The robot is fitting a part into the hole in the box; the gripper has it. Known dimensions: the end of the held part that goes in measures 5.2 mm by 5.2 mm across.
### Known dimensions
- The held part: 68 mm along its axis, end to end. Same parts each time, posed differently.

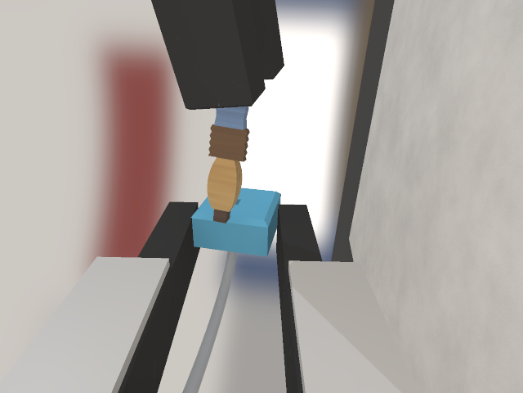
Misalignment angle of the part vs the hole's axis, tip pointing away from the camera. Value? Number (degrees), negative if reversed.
-6.6
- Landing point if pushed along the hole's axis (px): [221, 221]

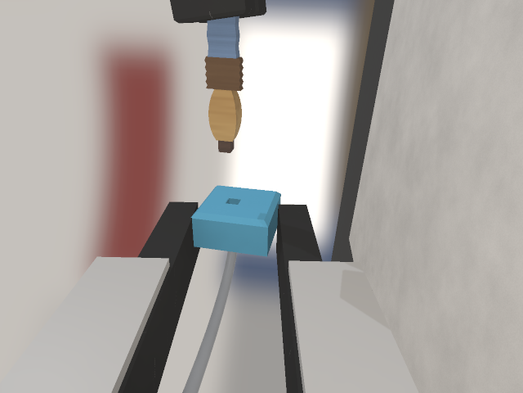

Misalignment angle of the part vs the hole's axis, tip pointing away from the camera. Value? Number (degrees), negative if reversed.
2.9
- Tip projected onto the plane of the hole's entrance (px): [228, 198]

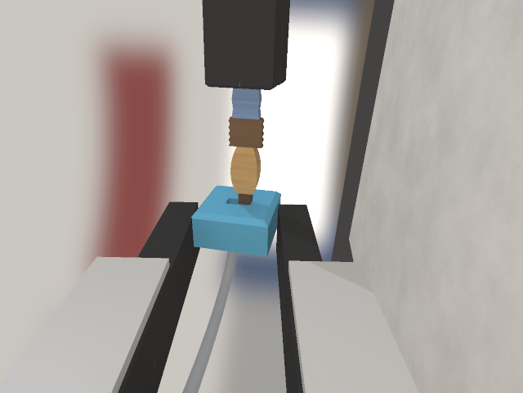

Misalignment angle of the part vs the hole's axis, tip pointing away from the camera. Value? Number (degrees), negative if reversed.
-3.3
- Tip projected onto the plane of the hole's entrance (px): [245, 203]

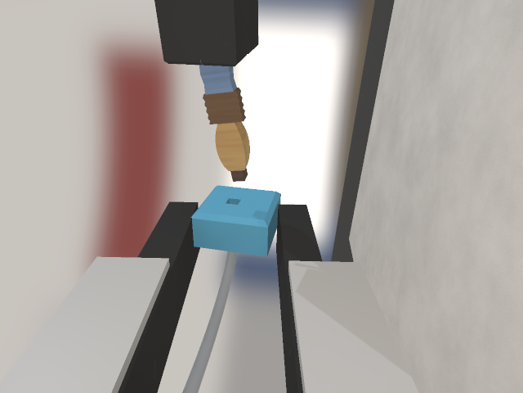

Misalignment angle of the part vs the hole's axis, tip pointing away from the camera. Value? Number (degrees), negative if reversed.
4.7
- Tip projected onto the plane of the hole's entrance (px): [240, 204]

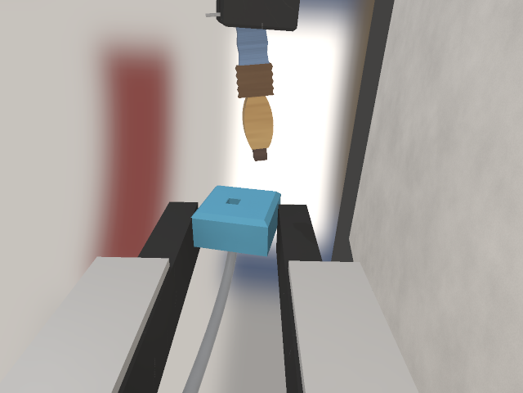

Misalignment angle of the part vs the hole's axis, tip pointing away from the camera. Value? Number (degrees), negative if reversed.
-2.2
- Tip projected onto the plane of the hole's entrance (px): [259, 202]

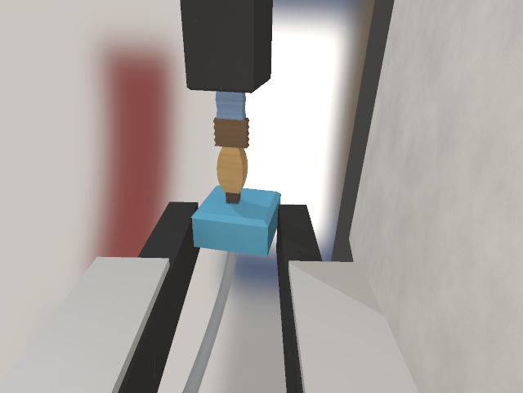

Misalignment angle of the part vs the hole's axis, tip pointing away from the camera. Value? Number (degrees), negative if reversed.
0.0
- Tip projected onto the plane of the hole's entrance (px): [233, 201]

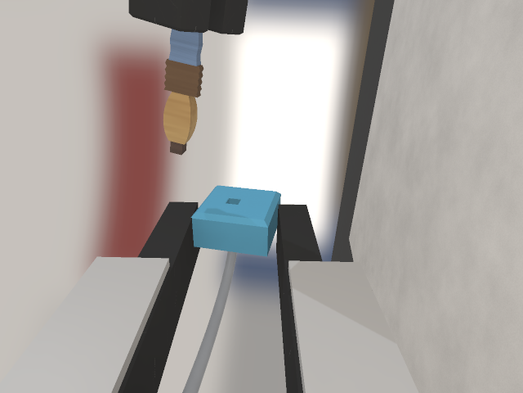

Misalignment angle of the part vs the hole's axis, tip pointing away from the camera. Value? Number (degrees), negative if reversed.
4.7
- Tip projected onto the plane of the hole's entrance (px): [182, 195]

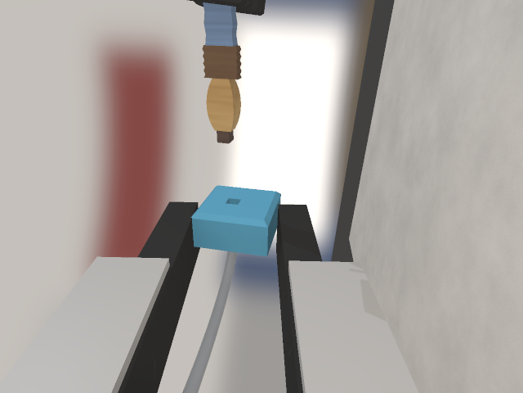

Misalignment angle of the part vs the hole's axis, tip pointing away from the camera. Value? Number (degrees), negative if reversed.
1.2
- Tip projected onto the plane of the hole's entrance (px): [227, 197]
